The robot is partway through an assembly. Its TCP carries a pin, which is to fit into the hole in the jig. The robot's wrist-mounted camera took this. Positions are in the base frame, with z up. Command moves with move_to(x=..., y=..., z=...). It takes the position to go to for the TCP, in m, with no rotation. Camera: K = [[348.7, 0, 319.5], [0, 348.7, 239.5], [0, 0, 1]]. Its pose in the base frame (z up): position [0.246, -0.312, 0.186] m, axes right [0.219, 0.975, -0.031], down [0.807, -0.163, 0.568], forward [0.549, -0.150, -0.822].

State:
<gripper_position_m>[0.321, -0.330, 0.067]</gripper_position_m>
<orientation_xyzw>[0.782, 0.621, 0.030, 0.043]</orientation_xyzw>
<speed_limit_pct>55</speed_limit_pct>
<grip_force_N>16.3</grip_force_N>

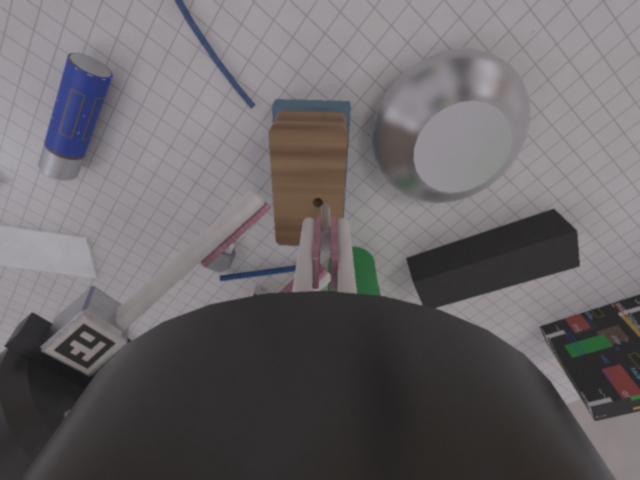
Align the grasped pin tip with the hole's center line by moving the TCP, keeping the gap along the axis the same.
move_to(x=0.320, y=-0.334, z=0.067)
